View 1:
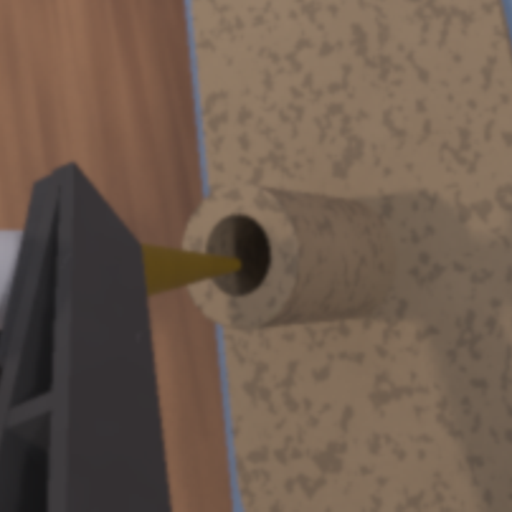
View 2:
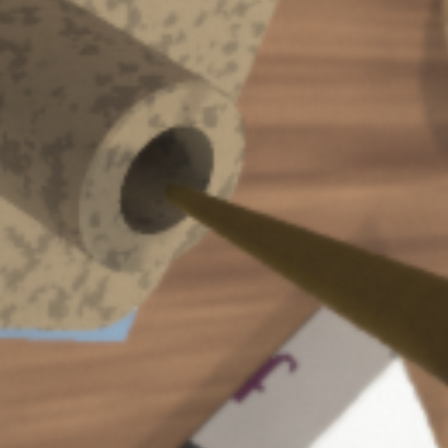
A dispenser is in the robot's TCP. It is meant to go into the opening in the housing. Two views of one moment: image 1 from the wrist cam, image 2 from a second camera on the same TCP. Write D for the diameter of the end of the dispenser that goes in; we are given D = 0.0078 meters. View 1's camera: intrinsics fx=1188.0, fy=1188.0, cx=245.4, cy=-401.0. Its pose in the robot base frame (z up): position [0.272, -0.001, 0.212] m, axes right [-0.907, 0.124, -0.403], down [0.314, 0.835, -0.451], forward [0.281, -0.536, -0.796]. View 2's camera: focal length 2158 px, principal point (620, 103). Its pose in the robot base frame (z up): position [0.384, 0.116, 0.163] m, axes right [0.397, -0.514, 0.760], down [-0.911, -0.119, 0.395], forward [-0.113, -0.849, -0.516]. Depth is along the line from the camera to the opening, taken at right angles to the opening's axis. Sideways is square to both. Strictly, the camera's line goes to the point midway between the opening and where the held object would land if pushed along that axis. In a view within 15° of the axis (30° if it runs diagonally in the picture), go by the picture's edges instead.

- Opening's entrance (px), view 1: (237, 254)
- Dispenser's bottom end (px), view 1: (235, 264)
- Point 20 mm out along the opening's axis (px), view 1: (168, 252)
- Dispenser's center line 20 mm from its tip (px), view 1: (152, 269)
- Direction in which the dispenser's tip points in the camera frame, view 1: [0.48, 0.41, 0.78]
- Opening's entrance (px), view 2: (167, 180)
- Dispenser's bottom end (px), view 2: (170, 191)
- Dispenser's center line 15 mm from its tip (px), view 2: (303, 257)
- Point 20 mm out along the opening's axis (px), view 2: (340, 289)
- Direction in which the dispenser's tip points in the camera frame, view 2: [-0.78, -0.31, 0.54]
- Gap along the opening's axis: 0.0018 m
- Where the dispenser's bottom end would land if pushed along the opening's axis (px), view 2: (155, 182)
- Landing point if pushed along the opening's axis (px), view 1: (240, 264)

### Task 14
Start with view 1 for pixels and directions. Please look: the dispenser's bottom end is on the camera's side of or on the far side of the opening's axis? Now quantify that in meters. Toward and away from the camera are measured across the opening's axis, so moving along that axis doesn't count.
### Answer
0.0005 m to the camera's side

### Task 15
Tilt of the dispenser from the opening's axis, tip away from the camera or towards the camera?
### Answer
Towards

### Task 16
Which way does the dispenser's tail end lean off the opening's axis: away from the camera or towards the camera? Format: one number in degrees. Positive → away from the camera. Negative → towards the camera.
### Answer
5

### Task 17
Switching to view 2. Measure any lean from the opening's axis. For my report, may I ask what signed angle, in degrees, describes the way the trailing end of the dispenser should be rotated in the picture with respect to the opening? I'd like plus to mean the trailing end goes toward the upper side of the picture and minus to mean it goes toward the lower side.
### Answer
-5°

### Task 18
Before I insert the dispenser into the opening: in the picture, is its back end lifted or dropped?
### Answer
Lifted
